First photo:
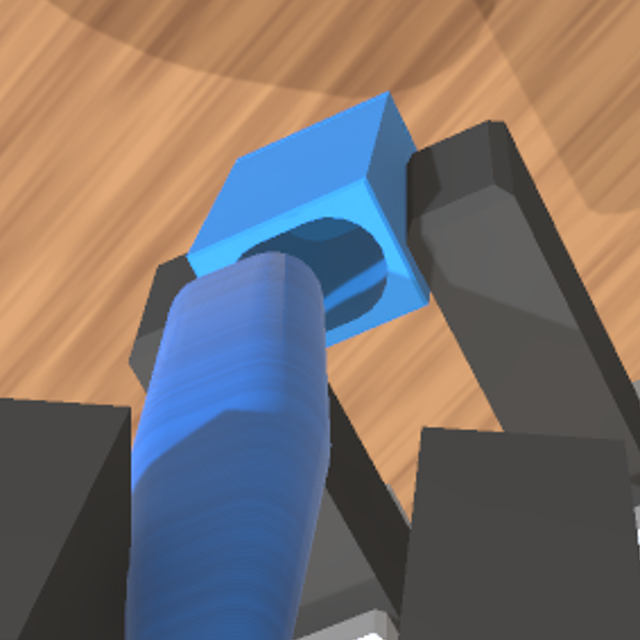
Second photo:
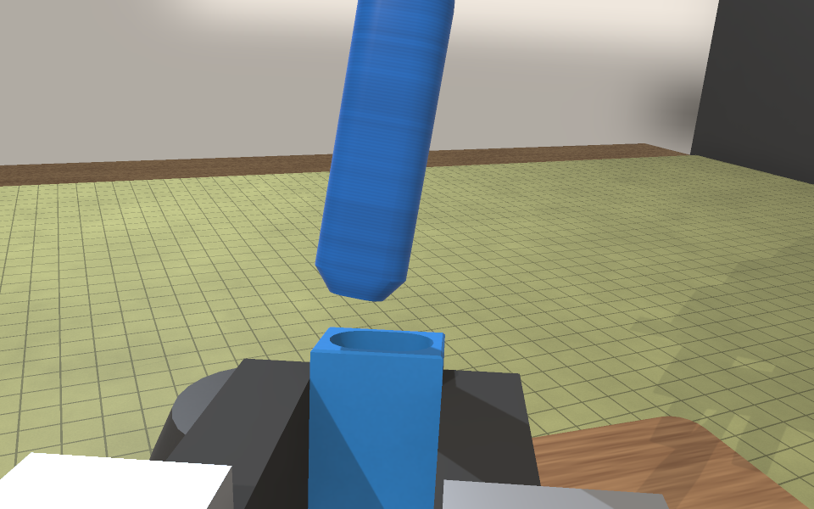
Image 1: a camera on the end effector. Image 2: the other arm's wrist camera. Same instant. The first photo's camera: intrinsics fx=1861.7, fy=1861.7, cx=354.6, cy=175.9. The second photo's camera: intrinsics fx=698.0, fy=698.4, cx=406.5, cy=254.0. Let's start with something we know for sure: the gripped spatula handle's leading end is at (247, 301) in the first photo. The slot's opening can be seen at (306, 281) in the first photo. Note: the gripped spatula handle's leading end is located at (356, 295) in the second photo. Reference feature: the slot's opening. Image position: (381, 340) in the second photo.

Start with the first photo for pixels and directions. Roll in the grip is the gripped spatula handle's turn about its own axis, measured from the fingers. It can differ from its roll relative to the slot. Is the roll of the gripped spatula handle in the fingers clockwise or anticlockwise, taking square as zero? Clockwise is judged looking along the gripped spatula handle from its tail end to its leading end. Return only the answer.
Anticlockwise
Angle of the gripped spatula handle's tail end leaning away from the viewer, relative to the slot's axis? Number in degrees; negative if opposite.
-7
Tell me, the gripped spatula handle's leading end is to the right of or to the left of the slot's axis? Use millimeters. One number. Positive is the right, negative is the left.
-5
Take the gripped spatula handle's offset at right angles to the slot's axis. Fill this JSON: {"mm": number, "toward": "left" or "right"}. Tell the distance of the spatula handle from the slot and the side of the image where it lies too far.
{"mm": 5, "toward": "left"}
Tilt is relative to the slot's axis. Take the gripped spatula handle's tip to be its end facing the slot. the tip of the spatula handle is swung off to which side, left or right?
left
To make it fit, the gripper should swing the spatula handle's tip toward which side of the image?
Right
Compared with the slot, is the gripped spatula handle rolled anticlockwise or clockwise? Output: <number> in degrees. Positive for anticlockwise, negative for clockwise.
-4
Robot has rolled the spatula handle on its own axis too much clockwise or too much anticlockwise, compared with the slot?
clockwise
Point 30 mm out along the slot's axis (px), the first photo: (271, 394)
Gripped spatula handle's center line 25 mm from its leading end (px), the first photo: (239, 373)
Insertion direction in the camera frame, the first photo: [0.08, -0.28, 0.96]
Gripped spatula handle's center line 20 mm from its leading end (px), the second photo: (376, 177)
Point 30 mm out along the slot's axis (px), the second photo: (386, 157)
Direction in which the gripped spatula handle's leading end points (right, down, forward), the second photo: [-0.17, 0.98, 0.11]
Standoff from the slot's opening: 7 mm
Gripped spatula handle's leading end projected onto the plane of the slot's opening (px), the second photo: (355, 335)
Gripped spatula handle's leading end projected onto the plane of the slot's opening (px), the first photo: (256, 278)
